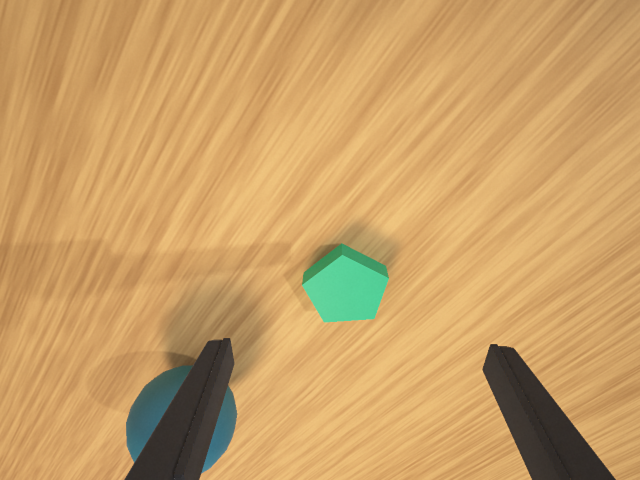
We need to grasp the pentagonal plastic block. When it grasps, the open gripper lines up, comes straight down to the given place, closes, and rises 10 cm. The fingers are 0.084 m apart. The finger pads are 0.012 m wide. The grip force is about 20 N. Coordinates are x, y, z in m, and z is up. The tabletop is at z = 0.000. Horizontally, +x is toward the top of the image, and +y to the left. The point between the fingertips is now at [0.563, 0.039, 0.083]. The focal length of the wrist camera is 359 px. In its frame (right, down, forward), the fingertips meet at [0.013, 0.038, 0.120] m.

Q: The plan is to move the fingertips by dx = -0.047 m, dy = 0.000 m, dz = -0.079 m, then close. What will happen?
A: It's held firmly, and lifts cleanly.
